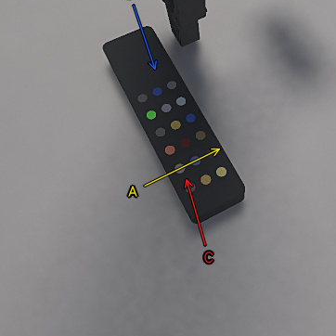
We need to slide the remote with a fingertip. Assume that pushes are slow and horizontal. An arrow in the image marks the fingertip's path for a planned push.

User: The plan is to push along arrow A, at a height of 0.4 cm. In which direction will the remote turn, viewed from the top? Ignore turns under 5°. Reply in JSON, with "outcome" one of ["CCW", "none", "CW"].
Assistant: {"outcome": "CCW"}
